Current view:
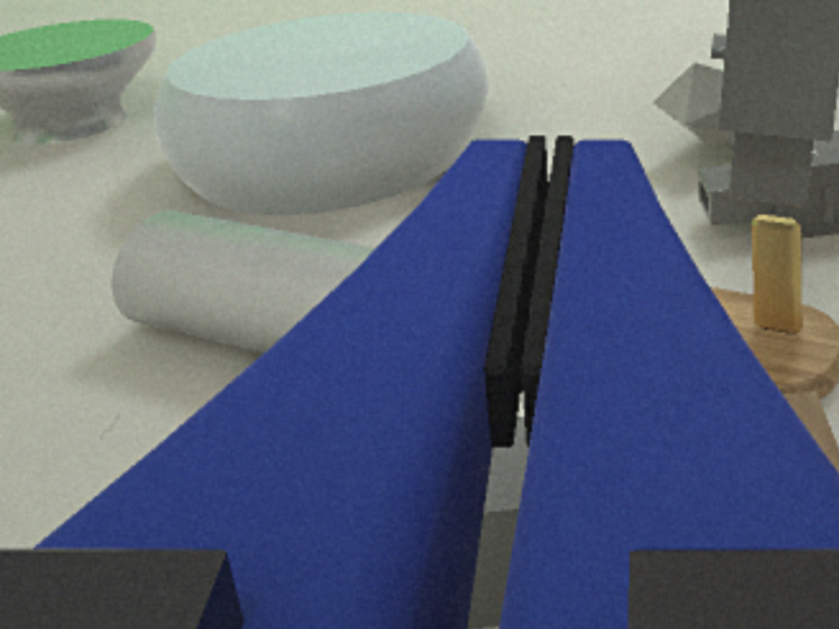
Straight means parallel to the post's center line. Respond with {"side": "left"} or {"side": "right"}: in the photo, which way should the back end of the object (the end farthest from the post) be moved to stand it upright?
{"side": "left"}
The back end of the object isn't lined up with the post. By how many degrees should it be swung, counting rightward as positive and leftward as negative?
-6.3°
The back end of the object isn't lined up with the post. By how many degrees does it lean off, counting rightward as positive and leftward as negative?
+6.3°
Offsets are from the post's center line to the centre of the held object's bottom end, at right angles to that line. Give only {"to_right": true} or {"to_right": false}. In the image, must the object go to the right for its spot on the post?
{"to_right": true}
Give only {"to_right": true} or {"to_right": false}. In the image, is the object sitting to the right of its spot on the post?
{"to_right": false}
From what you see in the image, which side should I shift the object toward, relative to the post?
The right
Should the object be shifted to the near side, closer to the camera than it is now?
No
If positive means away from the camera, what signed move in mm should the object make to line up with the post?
+4 mm
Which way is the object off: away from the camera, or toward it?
toward
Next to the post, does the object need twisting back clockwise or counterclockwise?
clockwise
